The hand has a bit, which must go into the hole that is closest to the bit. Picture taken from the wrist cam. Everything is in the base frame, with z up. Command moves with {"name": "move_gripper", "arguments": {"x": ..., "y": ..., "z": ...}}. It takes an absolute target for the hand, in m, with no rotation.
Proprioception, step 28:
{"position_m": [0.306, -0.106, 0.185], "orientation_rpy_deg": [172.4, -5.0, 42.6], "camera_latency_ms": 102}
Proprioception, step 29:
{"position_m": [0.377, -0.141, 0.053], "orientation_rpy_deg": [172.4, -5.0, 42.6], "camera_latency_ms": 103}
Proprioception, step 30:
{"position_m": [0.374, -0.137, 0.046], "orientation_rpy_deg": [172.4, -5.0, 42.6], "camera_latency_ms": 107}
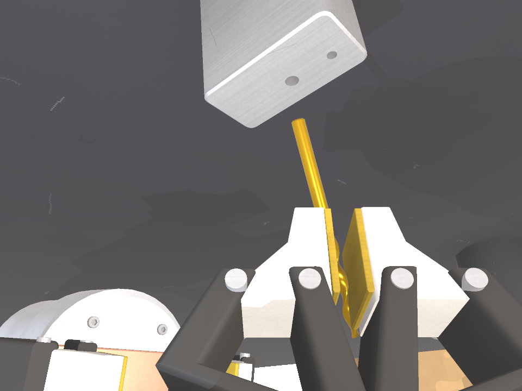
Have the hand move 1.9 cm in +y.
{"name": "move_gripper", "arguments": {"x": 0.374, "y": -0.118, "z": 0.046}}
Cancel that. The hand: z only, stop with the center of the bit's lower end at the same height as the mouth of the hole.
{"name": "move_gripper", "arguments": {"x": 0.374, "y": -0.137, "z": 0.035}}
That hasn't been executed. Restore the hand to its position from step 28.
{"name": "move_gripper", "arguments": {"x": 0.306, "y": -0.106, "z": 0.185}}
